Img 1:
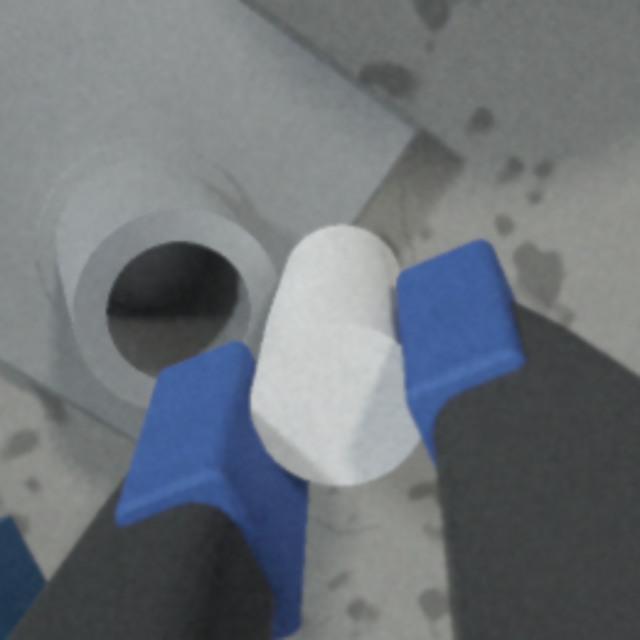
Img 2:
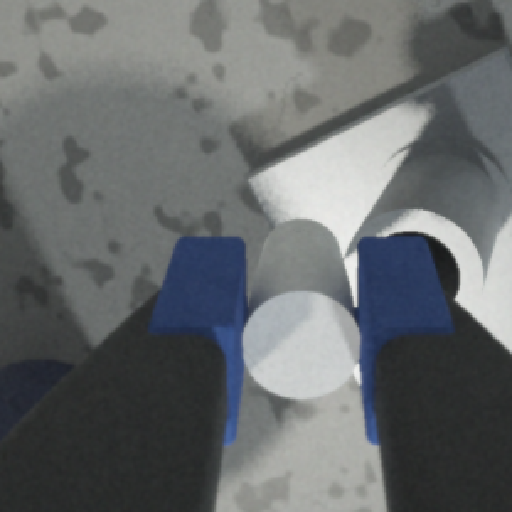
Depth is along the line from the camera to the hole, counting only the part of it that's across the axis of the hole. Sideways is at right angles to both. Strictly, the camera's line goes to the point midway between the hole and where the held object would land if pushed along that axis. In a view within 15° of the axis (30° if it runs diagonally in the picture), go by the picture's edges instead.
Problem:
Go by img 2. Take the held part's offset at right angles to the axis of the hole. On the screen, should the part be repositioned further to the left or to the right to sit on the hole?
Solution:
It should be repositioned further to the right.

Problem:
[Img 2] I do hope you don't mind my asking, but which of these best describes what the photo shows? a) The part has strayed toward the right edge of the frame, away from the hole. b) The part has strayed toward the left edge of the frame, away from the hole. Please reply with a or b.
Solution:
b

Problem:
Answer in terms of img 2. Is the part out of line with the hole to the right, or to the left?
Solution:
left

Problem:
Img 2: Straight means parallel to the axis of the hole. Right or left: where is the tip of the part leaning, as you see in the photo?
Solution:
left

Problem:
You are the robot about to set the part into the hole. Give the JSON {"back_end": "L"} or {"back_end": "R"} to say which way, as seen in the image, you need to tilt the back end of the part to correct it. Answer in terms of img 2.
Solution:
{"back_end": "L"}

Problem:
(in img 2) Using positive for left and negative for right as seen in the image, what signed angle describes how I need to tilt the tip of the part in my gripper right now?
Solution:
-13°
